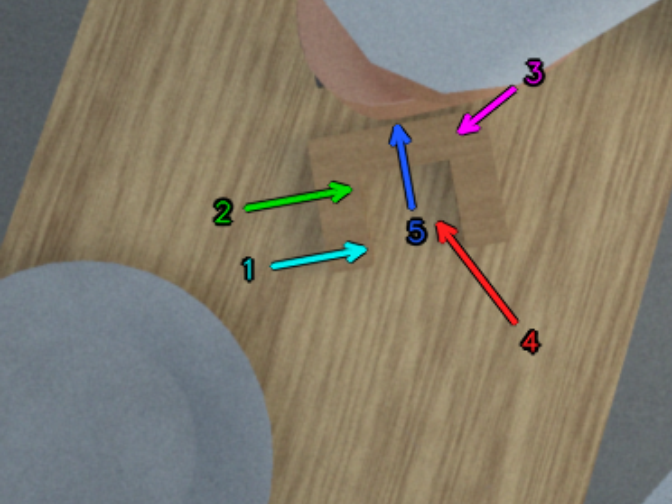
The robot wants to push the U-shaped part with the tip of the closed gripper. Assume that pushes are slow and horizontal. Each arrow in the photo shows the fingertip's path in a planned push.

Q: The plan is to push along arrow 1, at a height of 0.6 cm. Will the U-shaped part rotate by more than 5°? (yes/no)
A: yes
